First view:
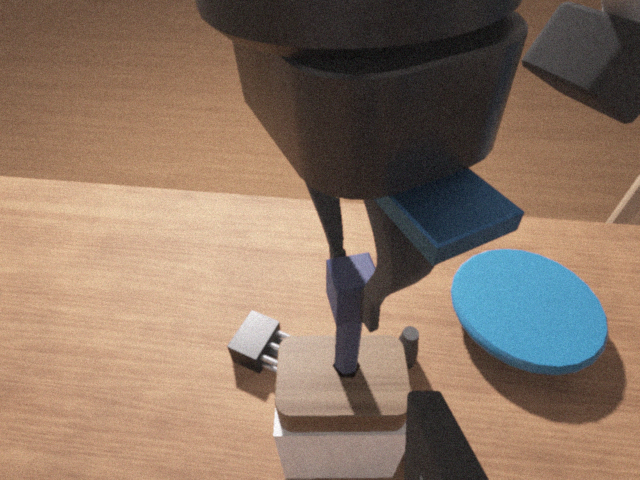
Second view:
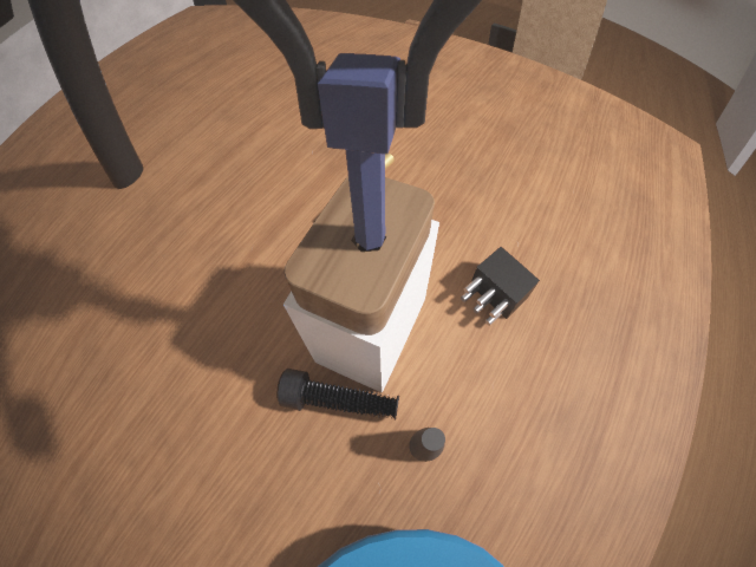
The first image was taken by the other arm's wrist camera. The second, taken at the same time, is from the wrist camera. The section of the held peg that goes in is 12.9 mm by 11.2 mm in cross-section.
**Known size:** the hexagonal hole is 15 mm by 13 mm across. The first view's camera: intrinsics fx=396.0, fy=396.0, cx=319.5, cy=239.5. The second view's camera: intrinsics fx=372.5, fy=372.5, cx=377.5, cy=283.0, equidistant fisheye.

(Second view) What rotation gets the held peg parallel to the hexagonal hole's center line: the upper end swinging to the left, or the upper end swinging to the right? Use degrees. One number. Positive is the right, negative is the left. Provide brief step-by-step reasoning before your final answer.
Tip at (370, 238)
50 mm back along its center line: (365, 144)
If it were straight, that would be at (365, 144)
The difference has a component of 0.0 px to the left
At about 3.2 px/mm, that's 0.0 / 3.2 = 0.0 mm
Its upper end leans asin(0.0 / 50) = 0° that way
So: 0
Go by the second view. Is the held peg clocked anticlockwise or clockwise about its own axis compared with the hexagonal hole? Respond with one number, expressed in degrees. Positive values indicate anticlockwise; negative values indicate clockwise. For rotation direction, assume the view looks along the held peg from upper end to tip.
12
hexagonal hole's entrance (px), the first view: (346, 365)
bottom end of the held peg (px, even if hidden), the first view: (346, 363)
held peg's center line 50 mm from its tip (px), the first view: (350, 310)
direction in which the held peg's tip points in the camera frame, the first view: [0.01, 0.69, 0.72]
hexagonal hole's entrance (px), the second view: (368, 238)
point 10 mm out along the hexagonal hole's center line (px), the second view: (367, 223)
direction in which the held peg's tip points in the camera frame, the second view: [0.02, 0.50, 0.87]
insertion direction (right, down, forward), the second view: [0.02, 0.50, 0.87]
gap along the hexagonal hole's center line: 0.4 mm
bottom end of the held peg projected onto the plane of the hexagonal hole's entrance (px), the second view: (370, 239)
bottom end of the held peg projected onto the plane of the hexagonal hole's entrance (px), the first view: (346, 364)
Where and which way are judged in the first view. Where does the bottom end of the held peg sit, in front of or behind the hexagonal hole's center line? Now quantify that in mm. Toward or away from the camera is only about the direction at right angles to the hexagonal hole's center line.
behind, 0.8 mm
